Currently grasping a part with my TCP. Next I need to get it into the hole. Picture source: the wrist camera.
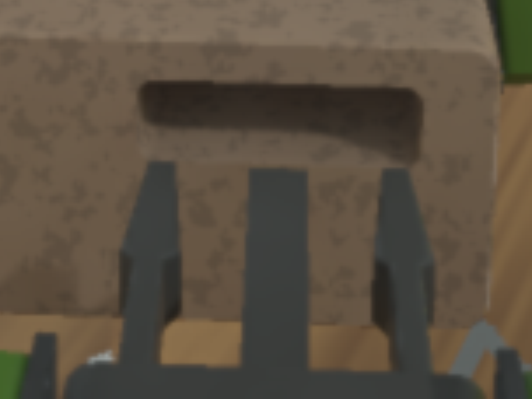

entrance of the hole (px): (279, 124)
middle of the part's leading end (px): (277, 200)
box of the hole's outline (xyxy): [136, 80, 423, 167]
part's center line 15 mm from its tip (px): (275, 335)
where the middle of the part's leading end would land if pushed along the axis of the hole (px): (279, 124)
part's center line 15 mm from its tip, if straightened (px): (275, 335)
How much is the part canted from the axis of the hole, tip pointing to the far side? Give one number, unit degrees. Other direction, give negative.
0
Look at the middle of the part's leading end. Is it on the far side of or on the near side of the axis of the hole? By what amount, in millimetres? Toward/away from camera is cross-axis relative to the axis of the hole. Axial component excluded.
0.0 mm
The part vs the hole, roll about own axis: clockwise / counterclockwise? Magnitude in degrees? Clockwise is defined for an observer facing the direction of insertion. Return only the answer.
0°
